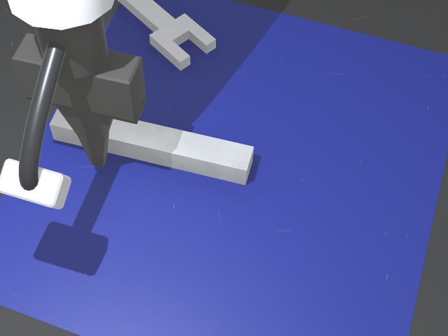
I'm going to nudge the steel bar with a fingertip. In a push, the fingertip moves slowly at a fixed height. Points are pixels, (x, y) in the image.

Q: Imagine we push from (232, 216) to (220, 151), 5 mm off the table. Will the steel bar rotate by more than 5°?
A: Yes.
